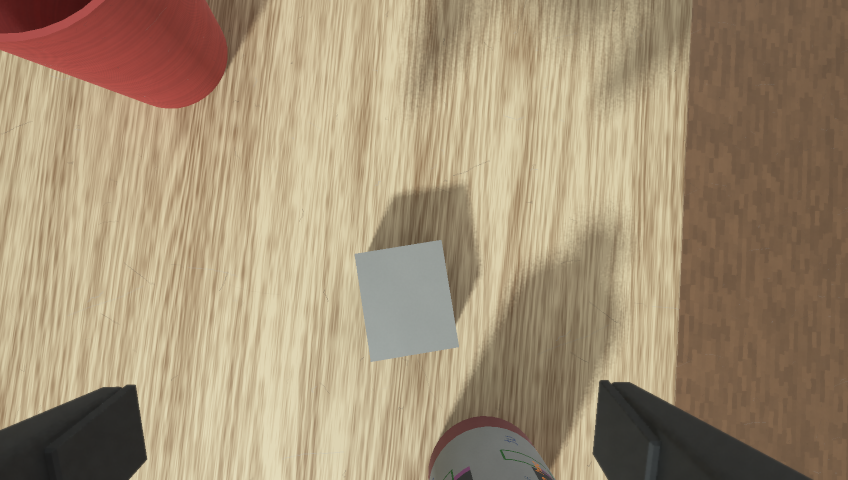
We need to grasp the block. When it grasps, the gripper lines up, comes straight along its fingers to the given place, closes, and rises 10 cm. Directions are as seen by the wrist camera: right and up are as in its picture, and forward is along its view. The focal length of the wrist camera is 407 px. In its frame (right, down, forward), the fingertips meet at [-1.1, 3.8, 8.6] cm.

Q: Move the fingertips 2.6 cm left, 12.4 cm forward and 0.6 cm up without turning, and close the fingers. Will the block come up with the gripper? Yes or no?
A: No

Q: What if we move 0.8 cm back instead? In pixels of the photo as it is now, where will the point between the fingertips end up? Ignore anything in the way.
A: [365, 438]

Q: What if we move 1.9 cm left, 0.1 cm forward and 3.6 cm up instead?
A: [283, 249]

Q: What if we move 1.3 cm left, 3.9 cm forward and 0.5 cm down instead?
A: [344, 380]

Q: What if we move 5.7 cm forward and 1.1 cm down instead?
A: [392, 380]
